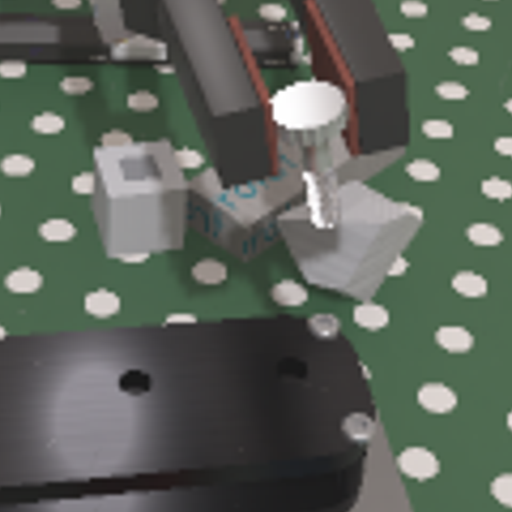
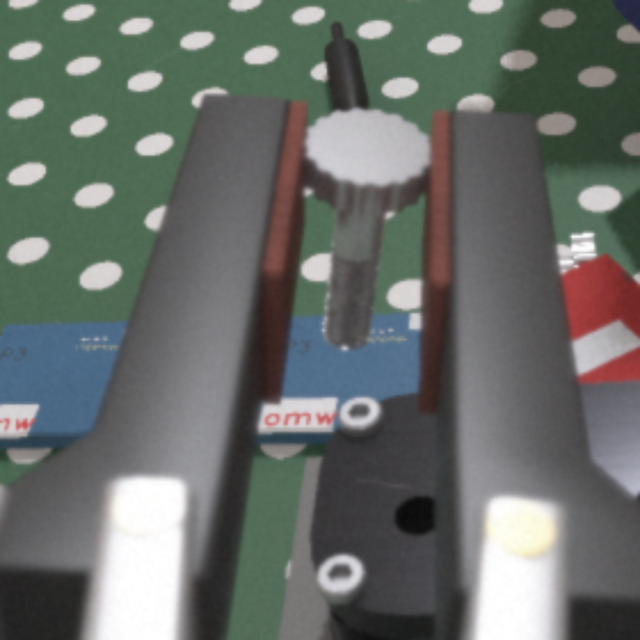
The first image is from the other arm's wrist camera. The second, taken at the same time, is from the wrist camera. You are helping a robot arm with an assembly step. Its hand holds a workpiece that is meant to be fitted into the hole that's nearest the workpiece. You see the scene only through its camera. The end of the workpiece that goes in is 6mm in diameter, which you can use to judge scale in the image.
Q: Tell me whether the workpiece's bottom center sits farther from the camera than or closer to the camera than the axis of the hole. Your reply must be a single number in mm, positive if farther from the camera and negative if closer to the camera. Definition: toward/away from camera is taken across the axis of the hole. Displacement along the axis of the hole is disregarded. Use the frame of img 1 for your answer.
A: 4.5
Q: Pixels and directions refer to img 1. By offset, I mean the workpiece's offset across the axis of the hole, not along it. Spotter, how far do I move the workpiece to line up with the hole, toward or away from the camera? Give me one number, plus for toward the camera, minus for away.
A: +4.5 mm
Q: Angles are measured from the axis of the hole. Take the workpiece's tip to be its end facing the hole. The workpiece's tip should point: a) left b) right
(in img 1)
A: a
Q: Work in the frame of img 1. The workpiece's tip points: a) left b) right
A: b
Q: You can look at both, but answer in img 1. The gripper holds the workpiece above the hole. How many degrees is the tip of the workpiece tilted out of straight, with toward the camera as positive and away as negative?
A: -4°
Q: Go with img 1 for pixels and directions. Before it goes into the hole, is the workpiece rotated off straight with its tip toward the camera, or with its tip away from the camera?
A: It's rotated with its tip away from the camera.
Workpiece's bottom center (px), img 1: x=326, y=219
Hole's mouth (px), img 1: x=291, y=369
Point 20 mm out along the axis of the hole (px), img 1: x=301, y=299
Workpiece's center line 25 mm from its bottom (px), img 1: x=310, y=120
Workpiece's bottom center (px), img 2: x=346, y=334
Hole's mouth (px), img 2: x=419, y=515
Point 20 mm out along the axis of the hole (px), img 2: x=400, y=415
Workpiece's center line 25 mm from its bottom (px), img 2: x=365, y=173
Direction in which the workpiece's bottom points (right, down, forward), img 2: [-0.13, 0.79, 0.60]
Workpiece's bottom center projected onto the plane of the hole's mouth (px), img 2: x=388, y=535
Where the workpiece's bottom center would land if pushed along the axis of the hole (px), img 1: x=306, y=356
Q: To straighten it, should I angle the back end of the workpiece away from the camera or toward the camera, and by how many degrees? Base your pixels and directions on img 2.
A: Away from the camera, 3 degrees
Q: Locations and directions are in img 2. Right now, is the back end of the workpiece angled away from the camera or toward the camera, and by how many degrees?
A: Toward the camera, 3 degrees
